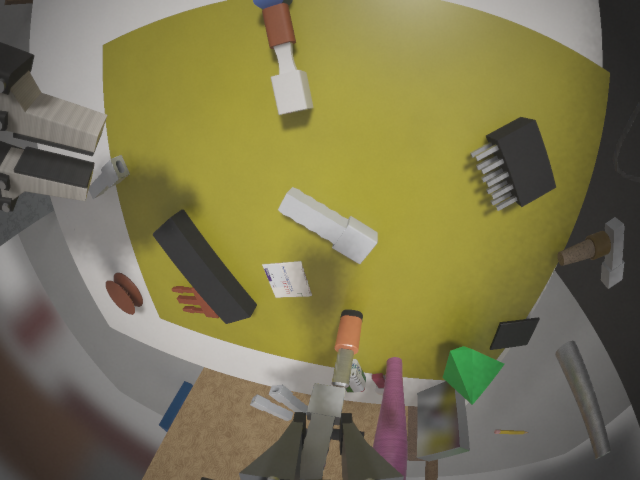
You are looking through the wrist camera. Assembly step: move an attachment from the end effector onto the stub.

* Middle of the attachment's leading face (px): (329, 390)
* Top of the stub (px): (339, 386)
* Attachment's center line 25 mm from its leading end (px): (321, 426)
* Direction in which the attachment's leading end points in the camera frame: [0.20, -0.49, 0.85]
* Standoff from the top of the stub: 4 mm
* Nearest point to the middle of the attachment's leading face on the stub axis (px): (338, 391)
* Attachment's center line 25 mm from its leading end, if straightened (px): (321, 426)
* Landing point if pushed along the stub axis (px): (330, 385)
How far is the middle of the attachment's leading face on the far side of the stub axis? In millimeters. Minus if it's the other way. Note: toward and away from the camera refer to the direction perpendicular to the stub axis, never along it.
0
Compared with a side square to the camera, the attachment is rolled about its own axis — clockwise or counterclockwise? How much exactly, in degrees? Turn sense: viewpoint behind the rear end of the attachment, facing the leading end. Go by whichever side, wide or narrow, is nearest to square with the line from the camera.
3.9 deg counterclockwise
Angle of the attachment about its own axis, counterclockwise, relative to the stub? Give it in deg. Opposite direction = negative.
+2.0
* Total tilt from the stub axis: 0.0 deg
